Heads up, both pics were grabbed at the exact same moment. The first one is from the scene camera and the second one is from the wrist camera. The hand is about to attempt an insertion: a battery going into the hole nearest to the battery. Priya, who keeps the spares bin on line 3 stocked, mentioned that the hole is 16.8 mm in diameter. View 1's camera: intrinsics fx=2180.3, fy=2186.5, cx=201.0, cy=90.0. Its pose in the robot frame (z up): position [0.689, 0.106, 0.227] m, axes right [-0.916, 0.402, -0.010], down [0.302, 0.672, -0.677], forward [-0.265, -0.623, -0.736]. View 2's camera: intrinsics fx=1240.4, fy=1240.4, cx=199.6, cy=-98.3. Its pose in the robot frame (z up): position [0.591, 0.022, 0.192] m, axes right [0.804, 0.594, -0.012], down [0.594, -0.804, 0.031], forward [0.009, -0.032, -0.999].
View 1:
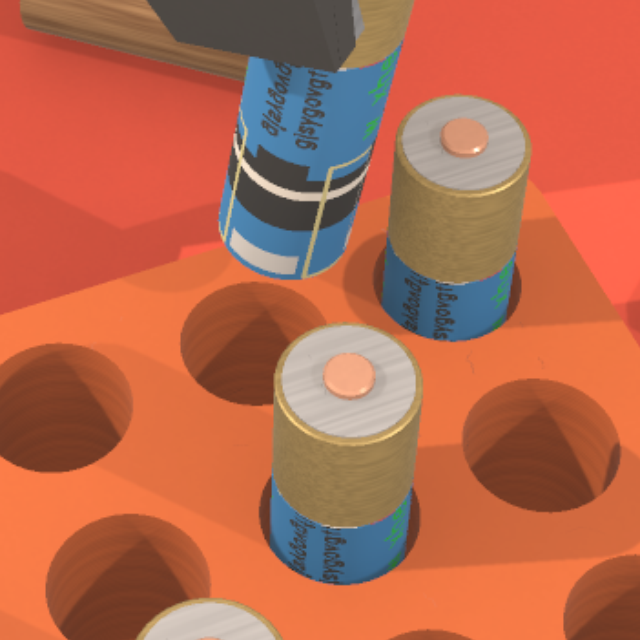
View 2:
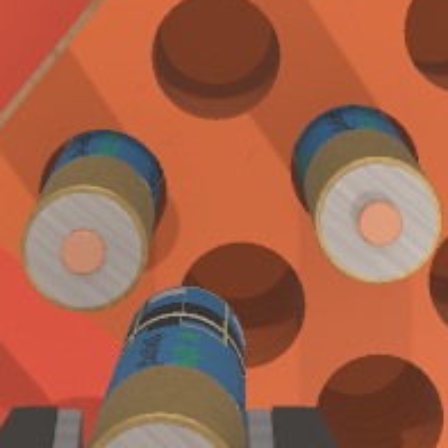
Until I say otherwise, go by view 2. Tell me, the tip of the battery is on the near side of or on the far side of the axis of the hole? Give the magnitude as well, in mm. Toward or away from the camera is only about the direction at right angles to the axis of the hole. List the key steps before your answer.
View 2: leading end at [185, 345], hole at [241, 305]
View 1: leading end at [283, 227], hole at [255, 342]
Let g be the gap along the axis, d the offset away from view 2's camera, and s the offset to the right in view 2
s ≈ -7.0 mm
In view 2 it looks 4.3 mm out along the axis: 0.34 g + 0.94 d + 0.06 s = 4.3
In view 1 it looks 12.4 mm out along the axis: 0.59 g + 0.38 d - 0.71 s = 12.4
Solving: g = 12.2 mm, d = 0.6 mm
Answer: Far side, 0.6 mm
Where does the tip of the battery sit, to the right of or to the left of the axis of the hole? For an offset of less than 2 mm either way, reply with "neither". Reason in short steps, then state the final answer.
Leading end at [185, 345], hole at [241, 305]
Gap along the axis ≈ 12.1 mm
Pushed straight in, it lands at [187, 309]
Its miss has a component of 53.7 px left
Scale that way ≈ 7.65 px/mm
Offset = 53.7 / 7.65 = 7.0 mm
Answer: Left
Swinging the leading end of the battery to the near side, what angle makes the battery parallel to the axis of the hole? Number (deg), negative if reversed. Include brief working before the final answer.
If it were straight, the battery would be seen about 21° from end-on
It's seen about 14° from end-on
Its rear end leans 21 - 14 = 7° to the near side, so its leading end points to the far side
Answer: 7
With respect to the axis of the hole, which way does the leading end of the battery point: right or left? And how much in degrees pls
Right, 1°
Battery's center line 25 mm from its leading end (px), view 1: [318, 79]
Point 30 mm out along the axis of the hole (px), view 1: [258, 164]
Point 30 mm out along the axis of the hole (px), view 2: [247, 405]
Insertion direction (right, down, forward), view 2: [0.01, -0.03, 1.00]
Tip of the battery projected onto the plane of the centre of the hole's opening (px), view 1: [281, 295]
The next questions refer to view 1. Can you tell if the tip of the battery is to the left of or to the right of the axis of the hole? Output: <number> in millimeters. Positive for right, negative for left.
2.7
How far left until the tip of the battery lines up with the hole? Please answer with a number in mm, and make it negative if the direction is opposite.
2.7
